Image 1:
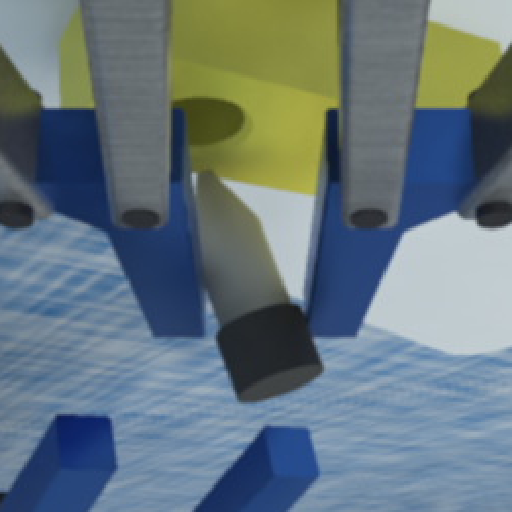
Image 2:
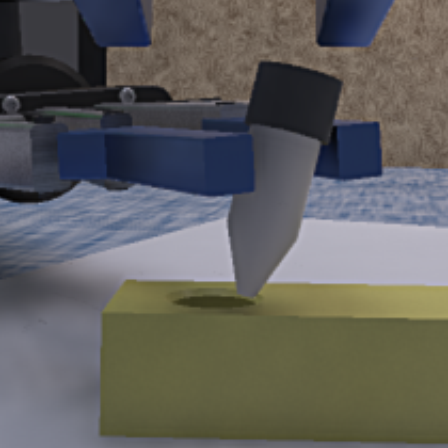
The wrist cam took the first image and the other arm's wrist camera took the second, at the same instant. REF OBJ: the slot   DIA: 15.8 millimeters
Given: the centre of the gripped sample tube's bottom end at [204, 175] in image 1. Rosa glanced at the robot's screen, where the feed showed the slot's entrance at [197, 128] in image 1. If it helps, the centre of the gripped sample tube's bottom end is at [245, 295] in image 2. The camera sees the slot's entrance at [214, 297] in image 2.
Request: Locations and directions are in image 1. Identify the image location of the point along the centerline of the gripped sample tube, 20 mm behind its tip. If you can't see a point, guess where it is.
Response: [241, 277]

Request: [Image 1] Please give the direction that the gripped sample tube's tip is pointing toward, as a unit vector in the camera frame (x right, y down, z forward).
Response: [-0.33, -0.91, 0.25]

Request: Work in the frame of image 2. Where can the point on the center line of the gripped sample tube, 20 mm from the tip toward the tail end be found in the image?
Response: [273, 182]

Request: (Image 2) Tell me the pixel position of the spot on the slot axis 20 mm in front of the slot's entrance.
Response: [215, 188]

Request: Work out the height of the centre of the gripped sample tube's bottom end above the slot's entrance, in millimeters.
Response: 2.5

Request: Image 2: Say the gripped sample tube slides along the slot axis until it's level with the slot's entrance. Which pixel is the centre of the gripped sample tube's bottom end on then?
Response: [245, 309]

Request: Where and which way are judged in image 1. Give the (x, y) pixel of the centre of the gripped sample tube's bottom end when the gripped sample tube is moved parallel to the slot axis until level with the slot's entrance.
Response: [203, 162]

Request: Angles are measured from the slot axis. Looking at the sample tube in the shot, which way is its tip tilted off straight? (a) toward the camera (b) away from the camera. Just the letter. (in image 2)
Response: a

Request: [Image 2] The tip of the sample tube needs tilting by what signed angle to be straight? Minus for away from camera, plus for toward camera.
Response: -6°

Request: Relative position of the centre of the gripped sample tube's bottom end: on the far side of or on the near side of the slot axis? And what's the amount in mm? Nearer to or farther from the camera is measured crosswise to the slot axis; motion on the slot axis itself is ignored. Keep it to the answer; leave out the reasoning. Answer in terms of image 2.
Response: 10.1 mm to the near side

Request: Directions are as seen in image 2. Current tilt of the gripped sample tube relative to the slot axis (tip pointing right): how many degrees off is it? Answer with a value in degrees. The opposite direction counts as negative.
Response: -13
